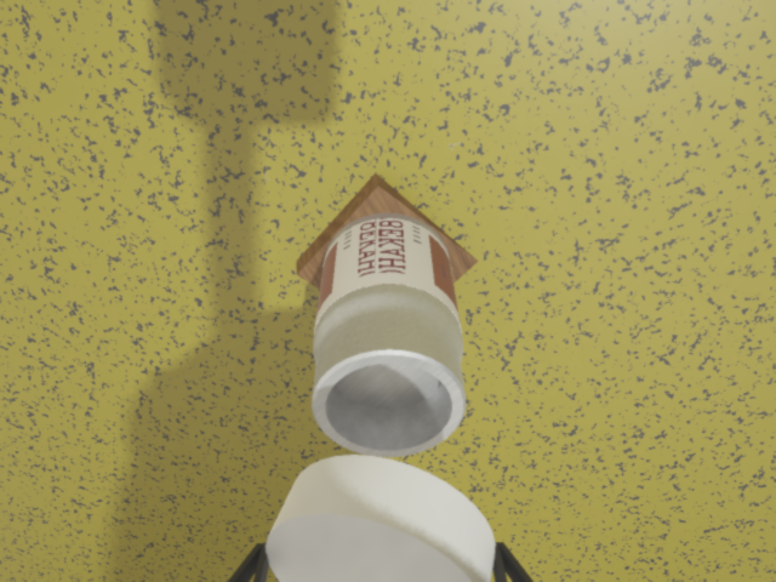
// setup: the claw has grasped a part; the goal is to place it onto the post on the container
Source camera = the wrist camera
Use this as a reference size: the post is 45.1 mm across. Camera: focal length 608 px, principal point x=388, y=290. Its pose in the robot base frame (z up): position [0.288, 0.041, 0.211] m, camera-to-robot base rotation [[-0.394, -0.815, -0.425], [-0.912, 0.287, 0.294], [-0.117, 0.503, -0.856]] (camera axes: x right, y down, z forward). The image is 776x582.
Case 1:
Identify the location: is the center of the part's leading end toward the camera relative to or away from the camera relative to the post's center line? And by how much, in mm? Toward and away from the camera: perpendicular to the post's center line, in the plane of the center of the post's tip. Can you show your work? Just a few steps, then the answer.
Leading end at x=390, y=525, post at x=388, y=409
Gap along the axis ≈ 38.6 mm
Pushed straight on, it lands at x=388, y=404
Its miss has a component of 4.9 px toward the camera
Scale that way ≈ 2.37 px/mm
Offset = 4.9 / 2.37 = 2.1 mm
Final answer: Toward, 2.1 mm
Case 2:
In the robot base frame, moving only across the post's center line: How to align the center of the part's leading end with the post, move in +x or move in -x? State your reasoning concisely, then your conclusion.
Move right ≈ 0.1 mm, along [-0.38, -0.92, -0.12]
Move away from the camera ≈ 2.1 mm, along [-0.91, 0.40, -0.11]
x: 0.1 × -0.38 + 2.1 × -0.91 = -1.9 mm
Final answer: -x
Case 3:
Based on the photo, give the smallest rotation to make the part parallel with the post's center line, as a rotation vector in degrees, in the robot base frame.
[15, -7, 2]
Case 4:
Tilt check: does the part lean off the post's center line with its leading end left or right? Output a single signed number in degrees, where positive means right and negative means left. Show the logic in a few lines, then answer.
Leading end at x=390, y=525
10 mm back along its center line: x=378, y=563
If it were straight, that would be at x=390, y=565
The difference has a component of 12.7 px left
At about 4.43 px/mm, that's 12.7 / 4.43 = 2.9 mm
Its rear end leans asin(2.9 / 10) = 17° that way, so its leading end points right
Final answer: 17
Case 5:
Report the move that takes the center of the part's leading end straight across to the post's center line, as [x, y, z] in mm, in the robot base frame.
[-1.9, 0.7, -0.2]
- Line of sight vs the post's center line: 48°
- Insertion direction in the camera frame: [-0.01, -0.60, 0.80]
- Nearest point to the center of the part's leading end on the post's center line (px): x=390, y=530
